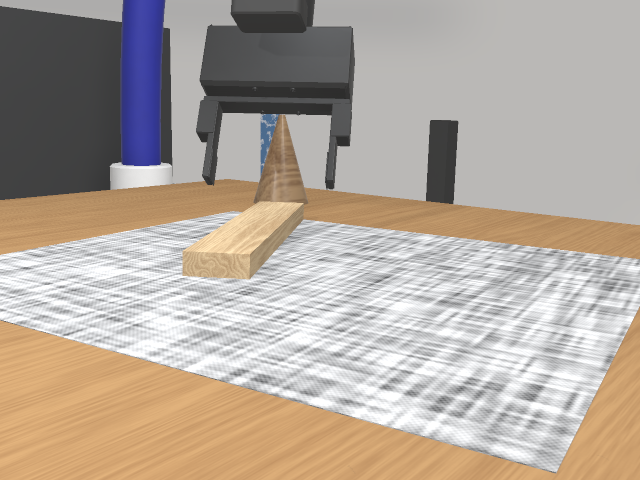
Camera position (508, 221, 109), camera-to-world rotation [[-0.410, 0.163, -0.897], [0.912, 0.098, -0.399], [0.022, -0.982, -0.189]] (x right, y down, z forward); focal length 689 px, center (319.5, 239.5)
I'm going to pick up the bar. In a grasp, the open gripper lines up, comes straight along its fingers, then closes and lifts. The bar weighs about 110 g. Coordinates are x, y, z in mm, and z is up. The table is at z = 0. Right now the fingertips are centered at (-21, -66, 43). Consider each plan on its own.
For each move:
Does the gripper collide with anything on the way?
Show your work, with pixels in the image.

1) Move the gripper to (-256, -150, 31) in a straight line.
Path of the gripper's tip: (268, 183) to (299, 171)
Height above the table: 43 mm to 31 mm
After 120 mm, the body of the gripper hits the wooden cone at (281, 114).
Answer: Yes

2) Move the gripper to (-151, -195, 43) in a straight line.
Path of the gripper's tip: (268, 183) to (221, 165)
Height above the table: 43 mm to 43 mm
After 161 mm, a finger hits the wooden cone at (281, 114).
Answer: Yes
